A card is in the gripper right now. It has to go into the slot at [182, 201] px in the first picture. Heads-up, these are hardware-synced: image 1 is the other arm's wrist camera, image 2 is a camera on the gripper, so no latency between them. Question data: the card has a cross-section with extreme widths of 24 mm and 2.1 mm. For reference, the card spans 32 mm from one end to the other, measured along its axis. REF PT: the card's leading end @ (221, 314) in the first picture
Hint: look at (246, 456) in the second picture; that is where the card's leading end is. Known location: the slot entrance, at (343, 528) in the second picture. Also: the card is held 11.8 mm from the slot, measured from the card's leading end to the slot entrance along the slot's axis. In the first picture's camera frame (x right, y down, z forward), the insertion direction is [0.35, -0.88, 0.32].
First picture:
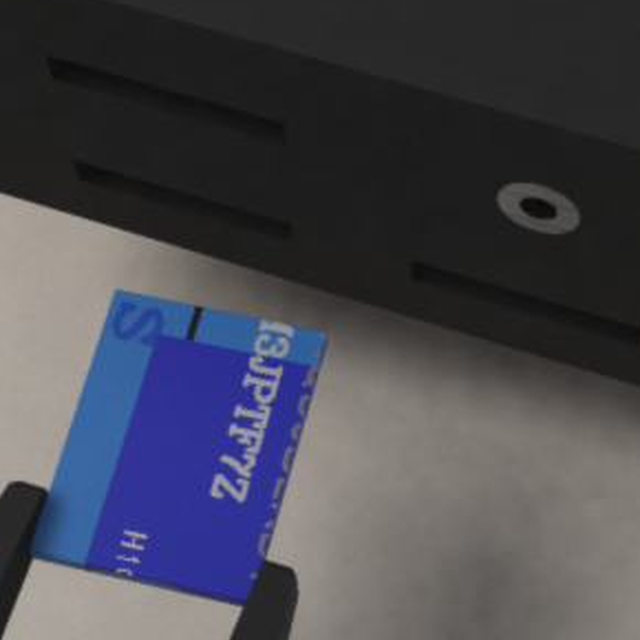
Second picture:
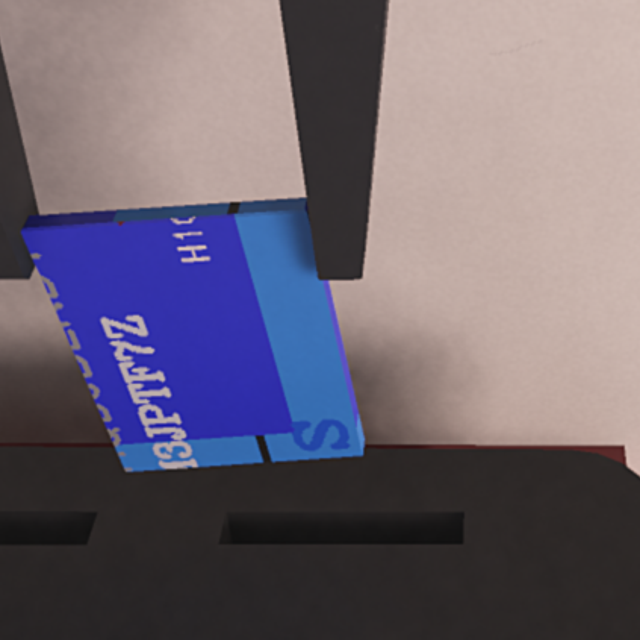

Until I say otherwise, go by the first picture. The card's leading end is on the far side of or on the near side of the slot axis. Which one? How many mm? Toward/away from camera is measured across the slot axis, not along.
2.3 mm to the near side
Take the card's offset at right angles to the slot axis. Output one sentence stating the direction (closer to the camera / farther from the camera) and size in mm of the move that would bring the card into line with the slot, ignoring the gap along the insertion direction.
Move it 2.3 mm farther from the camera.
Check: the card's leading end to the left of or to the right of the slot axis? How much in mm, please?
8.8 mm right
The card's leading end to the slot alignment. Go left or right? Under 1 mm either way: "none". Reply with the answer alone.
left
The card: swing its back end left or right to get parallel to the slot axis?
left
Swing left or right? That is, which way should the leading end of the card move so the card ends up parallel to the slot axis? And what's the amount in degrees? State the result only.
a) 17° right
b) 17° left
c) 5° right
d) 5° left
c
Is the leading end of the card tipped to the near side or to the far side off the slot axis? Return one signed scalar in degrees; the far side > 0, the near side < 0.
1
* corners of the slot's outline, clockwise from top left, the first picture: (72, 159), (291, 224), (293, 244), (77, 179)
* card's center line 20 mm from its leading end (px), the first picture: (171, 477)
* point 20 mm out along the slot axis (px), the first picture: (116, 353)
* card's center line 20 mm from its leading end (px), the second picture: (199, 315)
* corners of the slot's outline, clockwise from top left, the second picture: (225, 511), (464, 511), (463, 544), (218, 544)
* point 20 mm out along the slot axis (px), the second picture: (330, 404)
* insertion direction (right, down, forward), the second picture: [-0.05, 0.79, 0.62]
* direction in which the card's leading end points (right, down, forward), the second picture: [0.05, 0.78, 0.62]
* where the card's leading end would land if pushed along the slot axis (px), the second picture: (259, 526)
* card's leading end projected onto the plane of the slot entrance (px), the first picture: (259, 225)
